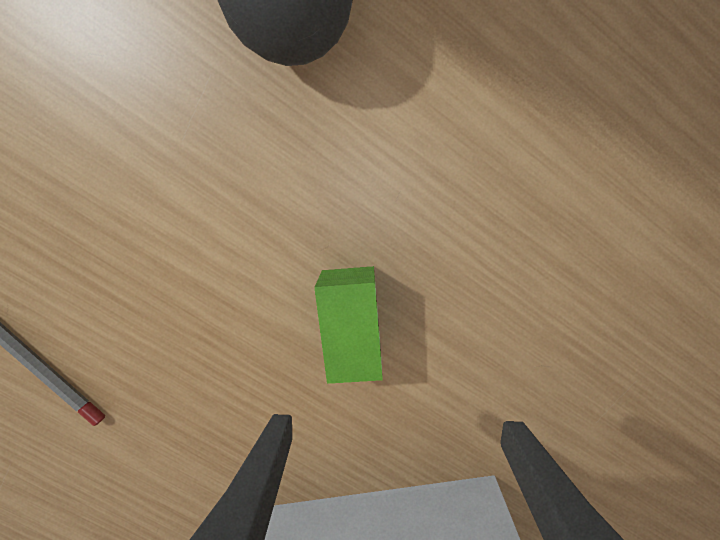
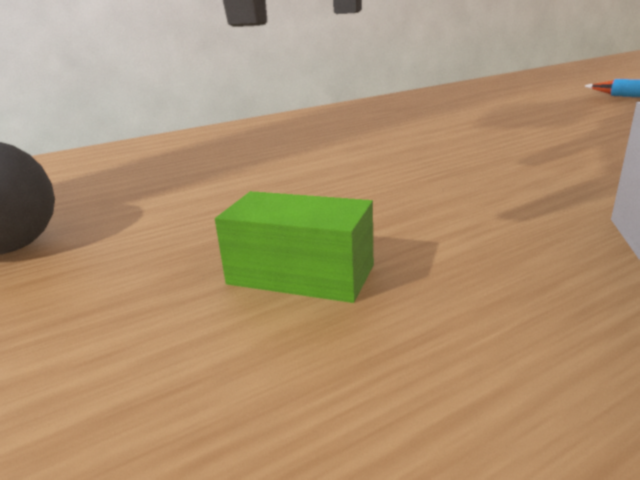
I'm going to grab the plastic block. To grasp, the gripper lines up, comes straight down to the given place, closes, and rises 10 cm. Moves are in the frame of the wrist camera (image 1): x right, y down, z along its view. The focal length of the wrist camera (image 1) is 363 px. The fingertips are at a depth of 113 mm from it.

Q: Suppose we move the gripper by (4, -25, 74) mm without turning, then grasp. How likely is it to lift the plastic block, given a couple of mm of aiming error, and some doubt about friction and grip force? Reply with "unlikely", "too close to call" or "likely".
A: too close to call
